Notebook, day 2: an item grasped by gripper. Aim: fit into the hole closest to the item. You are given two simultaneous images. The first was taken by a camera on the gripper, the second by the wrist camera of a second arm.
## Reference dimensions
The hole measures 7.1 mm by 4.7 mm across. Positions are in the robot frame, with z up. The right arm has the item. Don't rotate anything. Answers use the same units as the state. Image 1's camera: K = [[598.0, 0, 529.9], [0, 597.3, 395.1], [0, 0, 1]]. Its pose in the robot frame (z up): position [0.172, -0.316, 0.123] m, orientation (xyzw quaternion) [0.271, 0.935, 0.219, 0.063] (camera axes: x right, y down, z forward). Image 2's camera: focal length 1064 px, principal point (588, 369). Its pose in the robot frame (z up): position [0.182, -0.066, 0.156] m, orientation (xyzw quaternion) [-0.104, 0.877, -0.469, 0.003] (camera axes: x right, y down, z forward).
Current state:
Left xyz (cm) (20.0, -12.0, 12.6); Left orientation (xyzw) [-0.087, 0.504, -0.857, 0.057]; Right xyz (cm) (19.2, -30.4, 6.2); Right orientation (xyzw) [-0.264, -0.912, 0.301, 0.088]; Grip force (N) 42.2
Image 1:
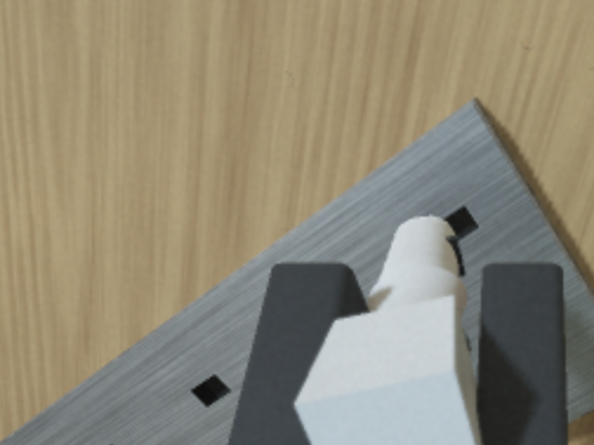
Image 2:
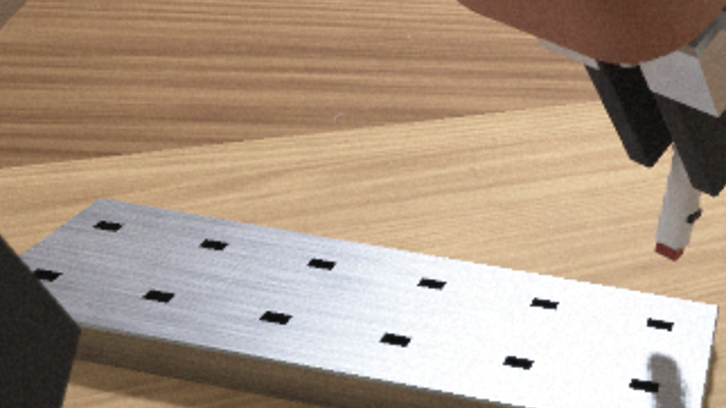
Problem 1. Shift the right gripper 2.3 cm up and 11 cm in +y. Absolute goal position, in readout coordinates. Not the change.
(19.2, -19.4, 8.5)
